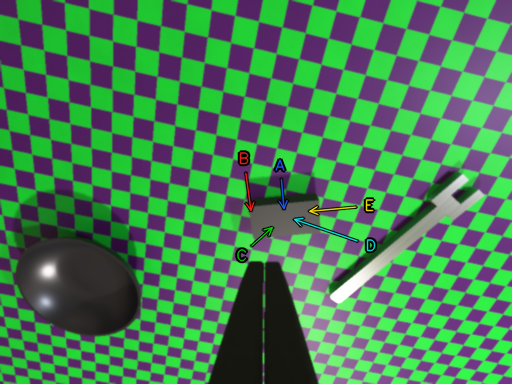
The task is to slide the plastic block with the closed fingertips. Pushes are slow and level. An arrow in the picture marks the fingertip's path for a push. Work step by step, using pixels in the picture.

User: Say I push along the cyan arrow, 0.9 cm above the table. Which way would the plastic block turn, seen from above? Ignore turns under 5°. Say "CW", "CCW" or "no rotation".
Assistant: Center of mass: [284, 215]
Path: [357, 241] to [294, 219]
The line of the push goes through the center of mass.
That leaves almost no lever to turn it.
Answer: no rotation
